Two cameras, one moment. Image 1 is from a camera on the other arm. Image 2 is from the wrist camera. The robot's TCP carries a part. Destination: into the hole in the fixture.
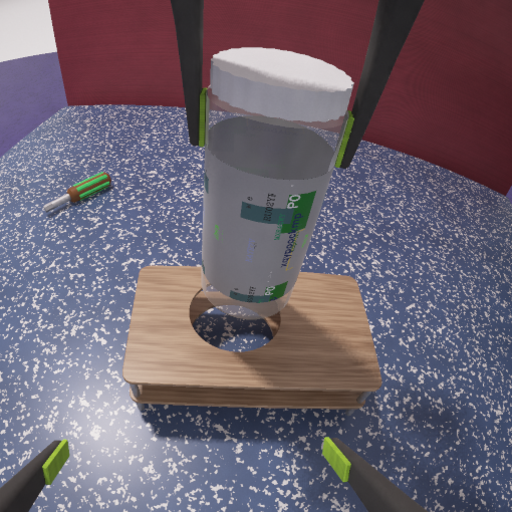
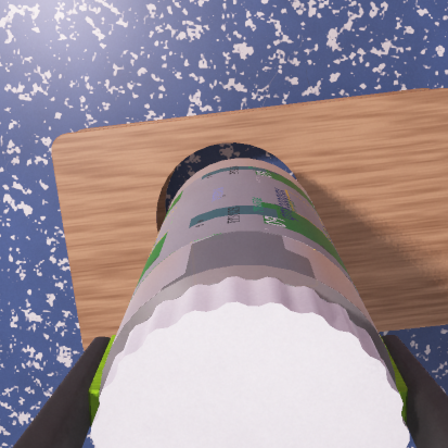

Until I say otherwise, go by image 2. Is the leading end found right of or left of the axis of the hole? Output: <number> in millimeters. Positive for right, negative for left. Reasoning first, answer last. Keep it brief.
Leading end at (241, 232), hole at (231, 218)
Gap along the axis ≈ 29.3 mm
Pushed straight in, it lands at (242, 217)
Its miss has a component of 10.5 px right
Scale that way ≈ 2.41 px/mm
Offset = 10.5 / 2.41 = 4.4 mm
Answer: +4.4
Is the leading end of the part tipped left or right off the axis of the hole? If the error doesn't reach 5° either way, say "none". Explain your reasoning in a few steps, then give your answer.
Leading end at (241, 232)
50 mm back along its center line: (243, 278)
If it were straight, that would be at (240, 269)
The difference has a component of 3.2 px right
At about 3.4 px/mm, that's 3.2 / 3.4 = 0.9 mm
Its tail end leans asin(0.9 / 50) = 1° that way, so its leading end points left
Answer: none
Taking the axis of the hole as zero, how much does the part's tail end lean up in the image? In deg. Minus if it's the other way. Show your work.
Leading end at (241, 232)
50 mm back along its center line: (243, 278)
If it were straight, that would be at (240, 269)
The difference has a component of 9.2 px down in the image
At about 3.3 px/mm, that's 9.2 / 3.3 = 2.8 mm
Its tail end leans asin(2.8 / 50) = 3° that way, so its leading end points up in the image
Answer: -3
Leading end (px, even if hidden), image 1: (246, 283)
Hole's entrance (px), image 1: (235, 312)
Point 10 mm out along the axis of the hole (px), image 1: (236, 303)
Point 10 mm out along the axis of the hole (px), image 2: (231, 223)
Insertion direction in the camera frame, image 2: [0.02, -0.15, 0.99]
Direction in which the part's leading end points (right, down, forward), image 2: [0.00, -0.21, 0.98]
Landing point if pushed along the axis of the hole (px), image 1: (241, 312)
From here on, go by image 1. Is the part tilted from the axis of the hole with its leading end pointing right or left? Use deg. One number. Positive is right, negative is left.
-1
